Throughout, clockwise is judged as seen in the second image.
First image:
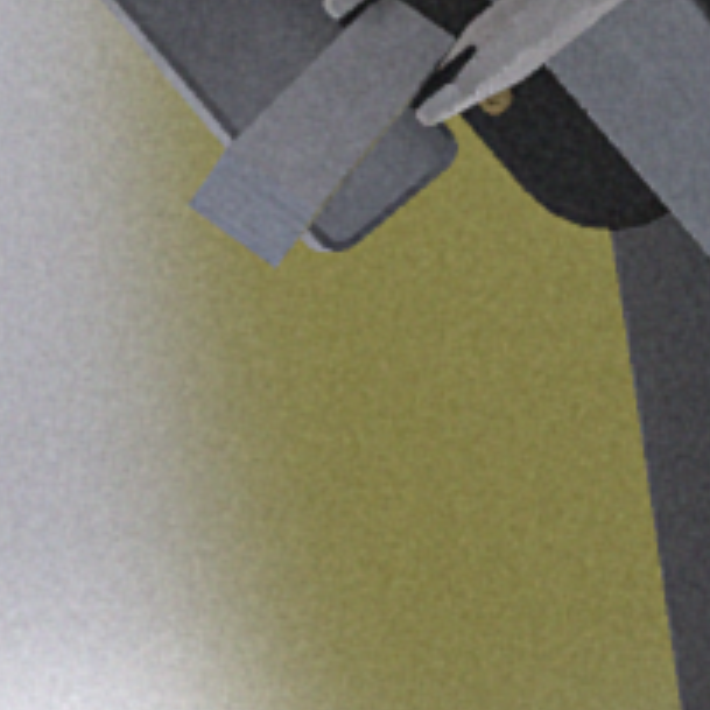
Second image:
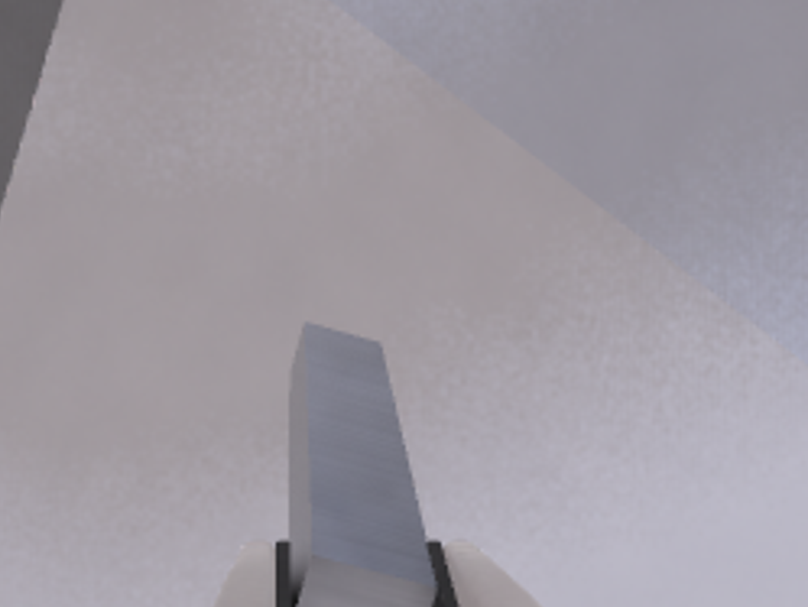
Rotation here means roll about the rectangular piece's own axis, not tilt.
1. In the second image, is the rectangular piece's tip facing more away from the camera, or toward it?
Away
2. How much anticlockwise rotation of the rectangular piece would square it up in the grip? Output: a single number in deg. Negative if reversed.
15
